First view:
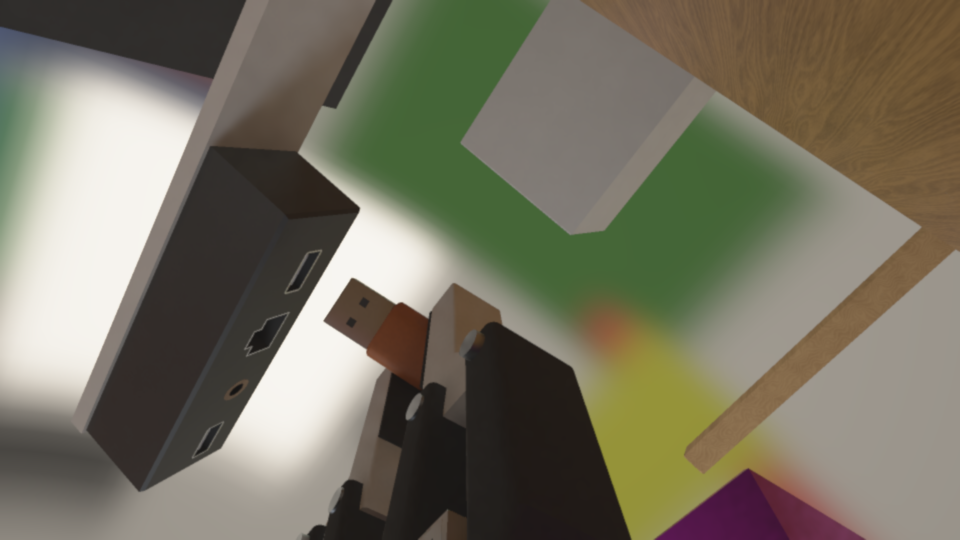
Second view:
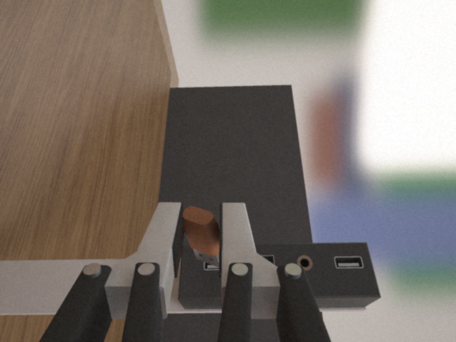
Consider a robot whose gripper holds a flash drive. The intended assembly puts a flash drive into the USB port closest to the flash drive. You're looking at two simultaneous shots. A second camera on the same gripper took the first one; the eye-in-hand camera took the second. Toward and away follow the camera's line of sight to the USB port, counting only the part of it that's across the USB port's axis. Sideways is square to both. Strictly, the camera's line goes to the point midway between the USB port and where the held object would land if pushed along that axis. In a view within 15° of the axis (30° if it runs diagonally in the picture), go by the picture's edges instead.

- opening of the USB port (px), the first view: (303, 271)
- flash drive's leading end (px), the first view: (339, 299)
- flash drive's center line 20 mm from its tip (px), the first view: (412, 346)
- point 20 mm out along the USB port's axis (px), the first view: (361, 326)
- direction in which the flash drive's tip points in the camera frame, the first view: [-0.85, -0.53, 0.06]
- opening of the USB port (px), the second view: (217, 264)
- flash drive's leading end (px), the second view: (210, 259)
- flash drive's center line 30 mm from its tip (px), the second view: (198, 219)
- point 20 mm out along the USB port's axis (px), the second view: (214, 249)
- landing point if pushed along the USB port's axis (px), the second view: (212, 267)
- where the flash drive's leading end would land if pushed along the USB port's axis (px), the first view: (302, 265)
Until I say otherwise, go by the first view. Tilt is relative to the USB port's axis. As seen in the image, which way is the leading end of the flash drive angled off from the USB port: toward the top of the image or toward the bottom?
bottom
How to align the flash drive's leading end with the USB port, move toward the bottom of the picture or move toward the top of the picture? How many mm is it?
down, 1.1 mm
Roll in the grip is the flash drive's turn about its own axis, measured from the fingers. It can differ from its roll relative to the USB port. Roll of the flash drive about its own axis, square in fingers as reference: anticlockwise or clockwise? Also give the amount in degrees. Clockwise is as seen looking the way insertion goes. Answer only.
clockwise, 25°
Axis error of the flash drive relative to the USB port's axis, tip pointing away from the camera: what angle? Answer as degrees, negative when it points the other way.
-6
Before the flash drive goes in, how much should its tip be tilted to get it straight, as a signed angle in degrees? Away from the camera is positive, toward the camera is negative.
+6°
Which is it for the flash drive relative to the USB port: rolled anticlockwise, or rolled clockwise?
clockwise
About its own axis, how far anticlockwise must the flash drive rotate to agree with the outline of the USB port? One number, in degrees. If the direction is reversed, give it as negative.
25
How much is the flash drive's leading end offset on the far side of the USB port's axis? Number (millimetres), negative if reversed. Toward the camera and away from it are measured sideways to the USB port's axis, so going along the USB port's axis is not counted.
-2.7
